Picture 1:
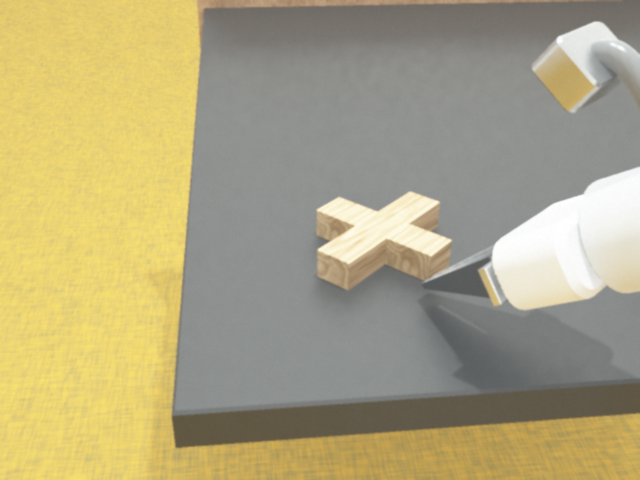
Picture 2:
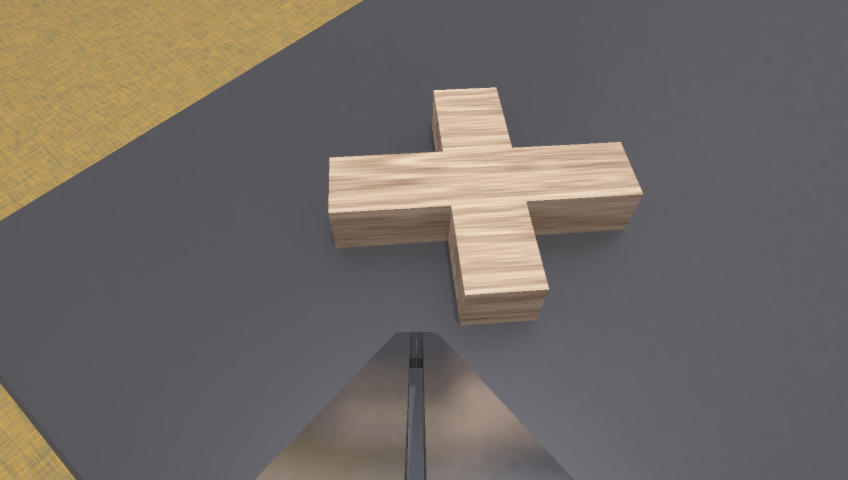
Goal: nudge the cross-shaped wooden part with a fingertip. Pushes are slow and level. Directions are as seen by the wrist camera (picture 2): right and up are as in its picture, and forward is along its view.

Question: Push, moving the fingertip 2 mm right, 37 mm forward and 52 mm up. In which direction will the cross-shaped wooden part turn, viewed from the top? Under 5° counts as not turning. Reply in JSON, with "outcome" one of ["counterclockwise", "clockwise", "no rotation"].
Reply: {"outcome": "clockwise"}

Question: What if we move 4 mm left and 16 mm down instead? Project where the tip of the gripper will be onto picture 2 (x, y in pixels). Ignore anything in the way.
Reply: (405, 385)

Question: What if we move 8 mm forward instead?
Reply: (416, 332)

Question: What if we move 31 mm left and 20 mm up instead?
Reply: (325, 278)
